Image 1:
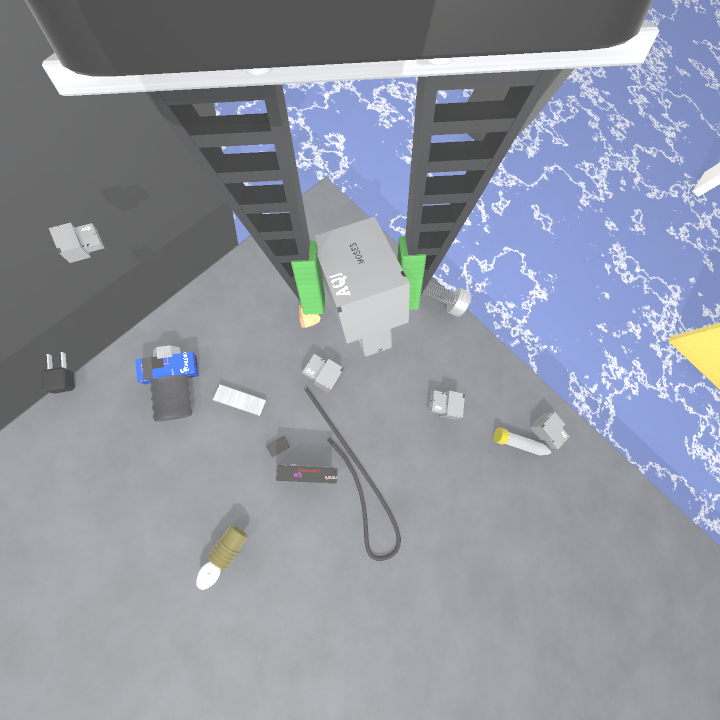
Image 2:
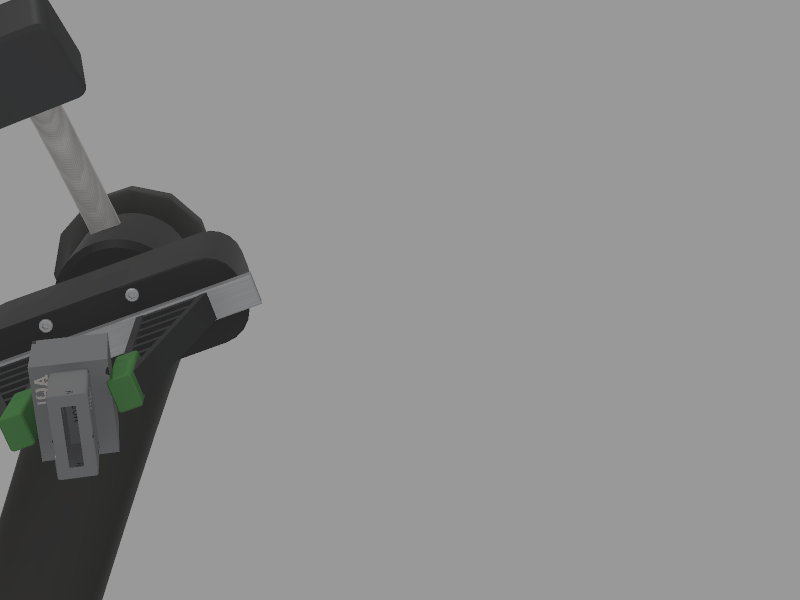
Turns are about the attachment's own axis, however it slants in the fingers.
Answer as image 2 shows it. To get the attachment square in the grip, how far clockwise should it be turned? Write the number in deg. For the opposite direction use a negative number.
-16

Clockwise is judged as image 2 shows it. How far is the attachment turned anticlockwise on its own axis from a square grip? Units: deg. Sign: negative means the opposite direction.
-16

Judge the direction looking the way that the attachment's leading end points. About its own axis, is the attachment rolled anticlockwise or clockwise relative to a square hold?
anticlockwise

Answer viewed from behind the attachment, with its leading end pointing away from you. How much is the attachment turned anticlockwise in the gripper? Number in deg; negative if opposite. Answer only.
16
